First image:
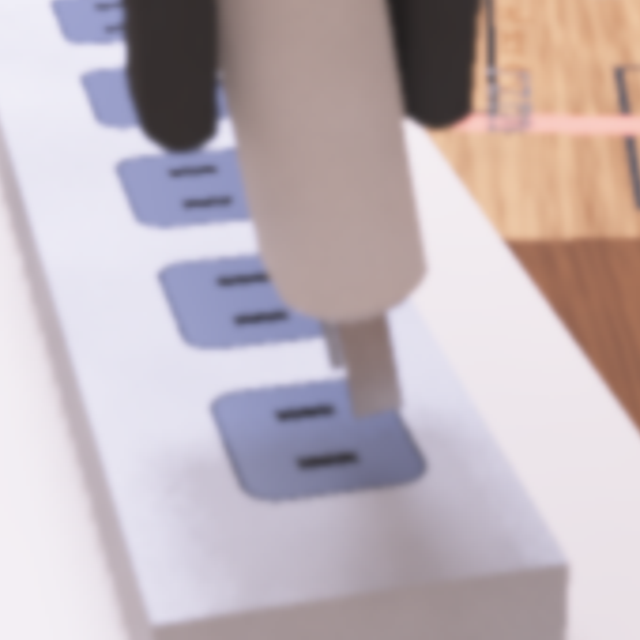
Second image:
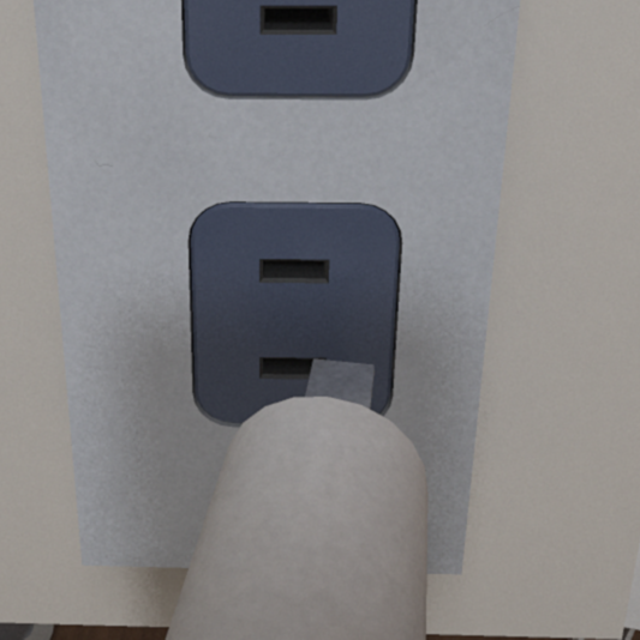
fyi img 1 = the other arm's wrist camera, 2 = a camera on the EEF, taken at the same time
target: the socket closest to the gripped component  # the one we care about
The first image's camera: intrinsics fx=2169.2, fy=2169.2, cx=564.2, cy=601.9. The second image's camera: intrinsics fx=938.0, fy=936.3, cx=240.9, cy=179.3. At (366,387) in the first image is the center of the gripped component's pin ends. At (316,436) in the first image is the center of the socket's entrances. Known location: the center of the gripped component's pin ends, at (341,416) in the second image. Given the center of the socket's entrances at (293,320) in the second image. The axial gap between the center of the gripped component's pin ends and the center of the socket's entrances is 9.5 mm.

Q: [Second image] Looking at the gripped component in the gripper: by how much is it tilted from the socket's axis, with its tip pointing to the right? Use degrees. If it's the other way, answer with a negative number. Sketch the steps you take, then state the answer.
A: Tip at (341,416)
20 mm back along its center line: (320,551)
If it were straight, that would be at (355,553)
The difference has a component of 35.2 px to the left
At about 11.47 px/mm, that's 35.2 / 11.47 = 3.1 mm
Its tail end leans asin(3.1 / 20) = 9° that way, so its tip points to the right
So: +9
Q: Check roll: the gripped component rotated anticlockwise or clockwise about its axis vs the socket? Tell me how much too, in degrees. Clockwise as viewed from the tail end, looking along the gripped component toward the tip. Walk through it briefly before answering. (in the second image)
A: Across its tip, its midline runs from (312,413) to (371,419)
Matched to the socket, that would run from (312,413) to (371,419)
So it's rolled about 0°
So: 0 degrees
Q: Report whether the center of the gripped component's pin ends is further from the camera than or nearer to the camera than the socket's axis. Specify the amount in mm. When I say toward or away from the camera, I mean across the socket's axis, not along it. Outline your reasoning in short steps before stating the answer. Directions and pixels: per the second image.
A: The second image: tip at (341,416), socket at (293,320)
The first image: tip at (366,387), socket at (316,436)
Let g be the gap along the axis, d the offset away from the second image's camera, and s the offset to the right in the second image
s ≈ 4.6 mm
In the second image it looks 10.3 mm out along the axis: 0.5 g + 0.87 d - 0.04 s = 10.3
In the first image it looks 5.8 mm out along the axis: 0.87 g - 0.47 d + 0.14 s = 5.8
Solving: g = 9.5 mm, d = 6.6 mm
So: 6.6 mm further
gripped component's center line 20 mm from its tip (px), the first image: (338,242)
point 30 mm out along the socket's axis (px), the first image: (309,217)
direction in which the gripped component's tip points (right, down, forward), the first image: [0.11, 0.80, 0.60]
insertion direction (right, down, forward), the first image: [-0.04, 0.83, 0.56]
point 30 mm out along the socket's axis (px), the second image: (298,498)
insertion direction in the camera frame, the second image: [0.04, -0.36, 0.93]
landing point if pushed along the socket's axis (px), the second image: (336,368)
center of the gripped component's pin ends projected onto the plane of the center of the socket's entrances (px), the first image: (367,454)
